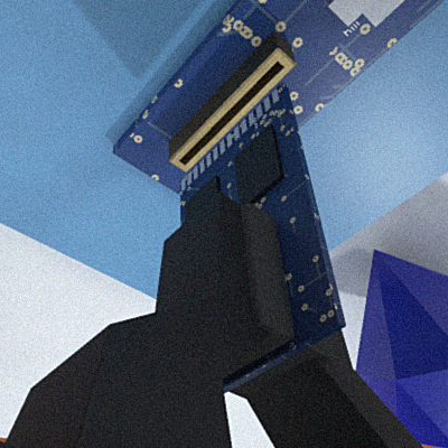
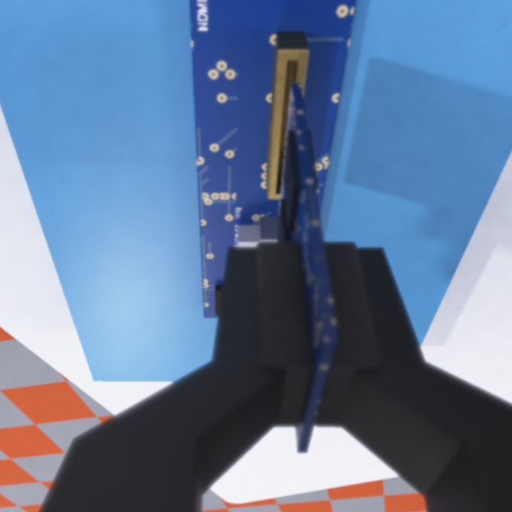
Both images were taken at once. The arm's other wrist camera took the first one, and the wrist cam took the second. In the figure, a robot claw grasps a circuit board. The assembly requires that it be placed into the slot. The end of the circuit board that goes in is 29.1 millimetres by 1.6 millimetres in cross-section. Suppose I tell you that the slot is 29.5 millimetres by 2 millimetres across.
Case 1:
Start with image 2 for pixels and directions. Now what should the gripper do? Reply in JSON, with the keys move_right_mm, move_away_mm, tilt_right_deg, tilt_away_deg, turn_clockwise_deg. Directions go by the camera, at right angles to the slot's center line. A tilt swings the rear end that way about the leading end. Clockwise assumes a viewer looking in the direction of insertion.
{"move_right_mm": -0.1, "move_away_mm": -0.1, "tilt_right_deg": 0, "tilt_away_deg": 0, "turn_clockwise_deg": 0}
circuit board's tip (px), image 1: [229, 137]
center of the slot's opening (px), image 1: [227, 117]
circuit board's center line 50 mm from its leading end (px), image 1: [253, 348]
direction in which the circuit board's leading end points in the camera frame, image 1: [0.01, -0.79, 0.62]
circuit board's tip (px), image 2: [288, 155]
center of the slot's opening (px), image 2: [285, 134]
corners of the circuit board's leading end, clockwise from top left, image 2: [291, 82], [300, 82], [285, 215], [278, 215]
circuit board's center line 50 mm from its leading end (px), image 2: [311, 379]
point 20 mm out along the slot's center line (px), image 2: [292, 200]
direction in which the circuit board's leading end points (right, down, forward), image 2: [0.01, -0.80, 0.61]
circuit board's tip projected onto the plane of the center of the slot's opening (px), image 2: [286, 134]
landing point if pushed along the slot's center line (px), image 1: [227, 117]

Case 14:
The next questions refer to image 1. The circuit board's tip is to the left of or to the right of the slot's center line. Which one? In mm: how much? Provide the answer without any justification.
0.0 mm
